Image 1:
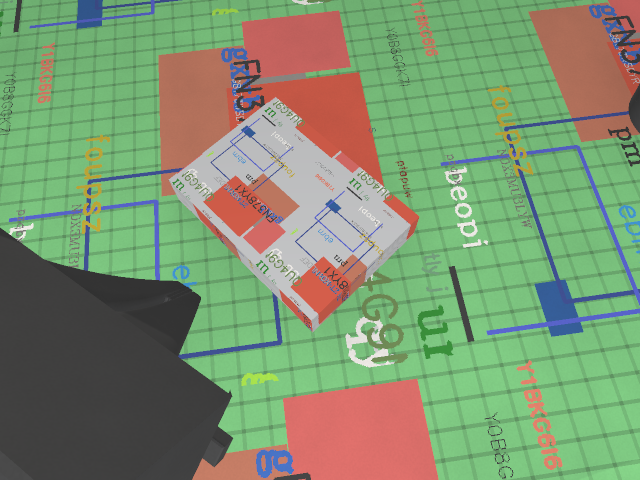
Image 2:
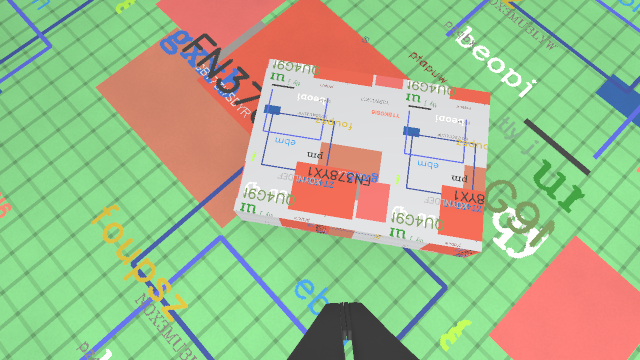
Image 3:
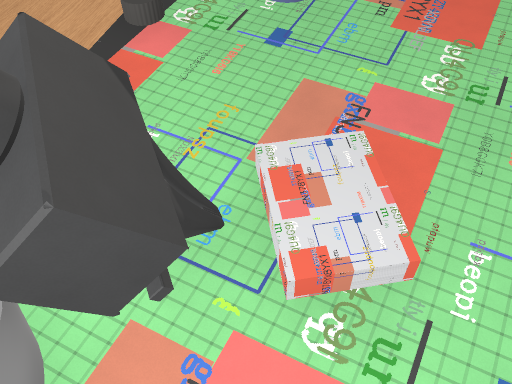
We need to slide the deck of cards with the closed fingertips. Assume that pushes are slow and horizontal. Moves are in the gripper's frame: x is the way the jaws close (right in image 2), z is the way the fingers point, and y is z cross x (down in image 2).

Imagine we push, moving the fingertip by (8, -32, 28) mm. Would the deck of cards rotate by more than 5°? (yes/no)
no

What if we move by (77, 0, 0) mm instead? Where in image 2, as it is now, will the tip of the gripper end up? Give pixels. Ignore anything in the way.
(551, 299)

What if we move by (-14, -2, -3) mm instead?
(304, 308)
